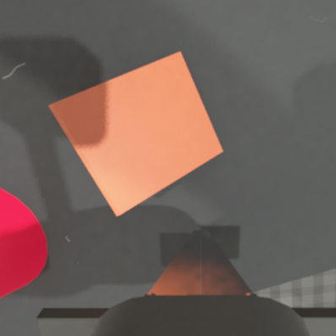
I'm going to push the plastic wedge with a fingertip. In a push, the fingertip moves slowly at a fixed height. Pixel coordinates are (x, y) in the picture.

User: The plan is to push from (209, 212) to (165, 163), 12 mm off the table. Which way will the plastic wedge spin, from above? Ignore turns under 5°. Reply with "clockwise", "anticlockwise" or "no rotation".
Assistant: no rotation
